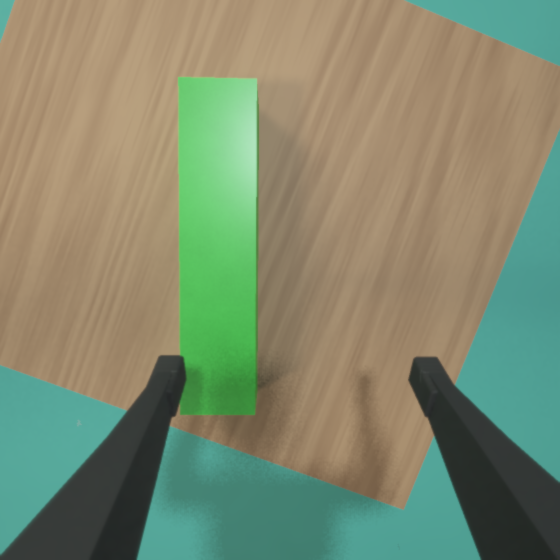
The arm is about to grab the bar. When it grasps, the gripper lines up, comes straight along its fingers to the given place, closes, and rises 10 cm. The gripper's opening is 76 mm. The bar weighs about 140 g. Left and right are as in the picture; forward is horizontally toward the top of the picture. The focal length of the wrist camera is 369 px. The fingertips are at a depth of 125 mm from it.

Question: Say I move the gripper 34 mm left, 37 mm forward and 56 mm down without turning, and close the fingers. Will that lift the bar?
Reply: Yes

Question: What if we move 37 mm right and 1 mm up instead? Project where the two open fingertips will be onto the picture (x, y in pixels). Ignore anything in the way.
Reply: (297, 367) and (519, 368)

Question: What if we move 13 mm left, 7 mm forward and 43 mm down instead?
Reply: (177, 325) and (345, 326)

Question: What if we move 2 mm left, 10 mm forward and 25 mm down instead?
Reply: (195, 325) and (382, 326)

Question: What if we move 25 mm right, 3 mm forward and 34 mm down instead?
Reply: (261, 338) and (437, 339)
